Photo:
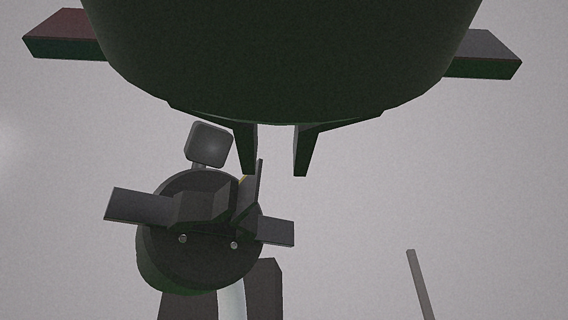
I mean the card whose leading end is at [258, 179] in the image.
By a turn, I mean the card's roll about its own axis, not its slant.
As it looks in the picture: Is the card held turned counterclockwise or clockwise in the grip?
Clockwise
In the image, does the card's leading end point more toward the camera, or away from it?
Toward
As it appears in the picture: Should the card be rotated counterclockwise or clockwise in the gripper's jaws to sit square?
Counterclockwise
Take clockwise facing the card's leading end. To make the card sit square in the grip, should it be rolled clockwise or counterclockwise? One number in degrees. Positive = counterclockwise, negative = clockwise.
+4
